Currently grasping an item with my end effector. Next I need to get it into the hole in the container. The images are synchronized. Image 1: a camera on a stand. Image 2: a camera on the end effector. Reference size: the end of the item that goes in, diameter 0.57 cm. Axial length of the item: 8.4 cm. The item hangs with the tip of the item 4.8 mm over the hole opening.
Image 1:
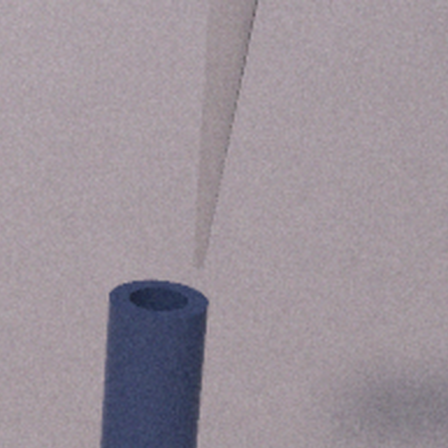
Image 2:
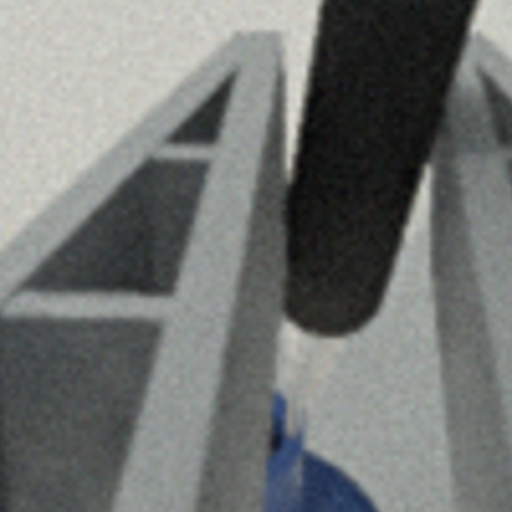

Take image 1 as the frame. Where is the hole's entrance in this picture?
[158, 299]
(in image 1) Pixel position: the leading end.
[197, 266]
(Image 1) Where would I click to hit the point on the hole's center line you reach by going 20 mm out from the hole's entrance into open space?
[171, 119]
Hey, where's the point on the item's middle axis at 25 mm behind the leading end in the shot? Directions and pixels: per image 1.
[227, 41]
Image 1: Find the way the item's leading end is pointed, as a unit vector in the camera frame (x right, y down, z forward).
[-0.13, 0.83, 0.55]
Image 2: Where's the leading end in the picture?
[291, 433]
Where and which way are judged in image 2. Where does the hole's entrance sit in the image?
[251, 433]
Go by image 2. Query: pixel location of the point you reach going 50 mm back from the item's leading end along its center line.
[345, 216]
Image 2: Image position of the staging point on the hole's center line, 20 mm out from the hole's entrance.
[254, 347]
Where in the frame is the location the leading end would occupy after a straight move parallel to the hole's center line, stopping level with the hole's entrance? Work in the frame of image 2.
[290, 451]
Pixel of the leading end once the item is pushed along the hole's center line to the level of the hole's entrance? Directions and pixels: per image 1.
[194, 308]
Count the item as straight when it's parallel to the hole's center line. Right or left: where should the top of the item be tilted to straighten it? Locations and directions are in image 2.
left
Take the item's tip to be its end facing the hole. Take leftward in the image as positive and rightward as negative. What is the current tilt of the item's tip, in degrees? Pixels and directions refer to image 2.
3°
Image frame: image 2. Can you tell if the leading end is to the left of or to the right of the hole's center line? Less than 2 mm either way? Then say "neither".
right
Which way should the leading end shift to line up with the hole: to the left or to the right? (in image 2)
left
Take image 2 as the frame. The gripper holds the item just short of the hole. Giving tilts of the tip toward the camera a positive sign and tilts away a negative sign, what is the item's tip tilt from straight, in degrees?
-4°
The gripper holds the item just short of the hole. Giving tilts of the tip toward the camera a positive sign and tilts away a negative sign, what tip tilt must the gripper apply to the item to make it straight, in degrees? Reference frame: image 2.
+4°
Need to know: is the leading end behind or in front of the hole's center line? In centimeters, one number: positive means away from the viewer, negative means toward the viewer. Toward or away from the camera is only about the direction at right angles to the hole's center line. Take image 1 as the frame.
-0.17
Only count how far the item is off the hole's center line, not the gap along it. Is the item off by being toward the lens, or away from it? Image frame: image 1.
Toward the lens, 1.7 mm.
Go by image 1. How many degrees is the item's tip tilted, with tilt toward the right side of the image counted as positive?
-3°
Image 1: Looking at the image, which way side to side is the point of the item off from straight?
Left
